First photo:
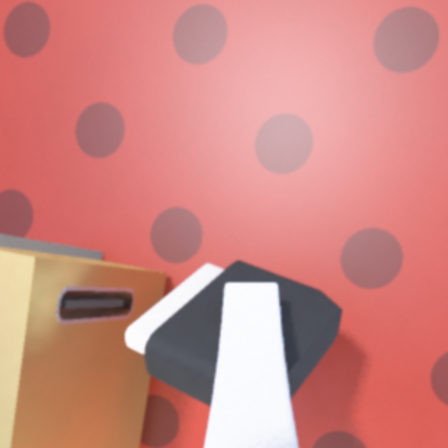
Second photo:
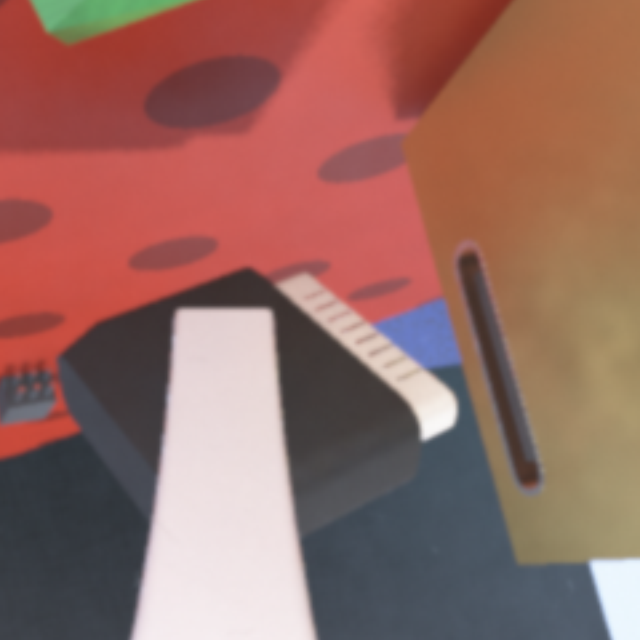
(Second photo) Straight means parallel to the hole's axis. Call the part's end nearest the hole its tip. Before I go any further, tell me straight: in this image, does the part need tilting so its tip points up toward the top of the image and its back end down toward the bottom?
No
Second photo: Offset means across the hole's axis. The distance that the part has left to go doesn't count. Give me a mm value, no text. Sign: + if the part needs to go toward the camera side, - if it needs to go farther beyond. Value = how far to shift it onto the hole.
3.8
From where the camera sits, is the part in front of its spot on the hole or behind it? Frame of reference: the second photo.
behind
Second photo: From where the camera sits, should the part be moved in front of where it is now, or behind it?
in front
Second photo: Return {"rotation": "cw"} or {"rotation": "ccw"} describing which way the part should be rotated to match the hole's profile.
{"rotation": "cw"}
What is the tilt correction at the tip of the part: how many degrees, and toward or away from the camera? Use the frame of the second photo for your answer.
12° toward the camera
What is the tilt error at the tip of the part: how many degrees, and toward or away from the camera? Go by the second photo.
12° away from the camera
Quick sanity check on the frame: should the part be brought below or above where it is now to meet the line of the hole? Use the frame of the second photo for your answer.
Below
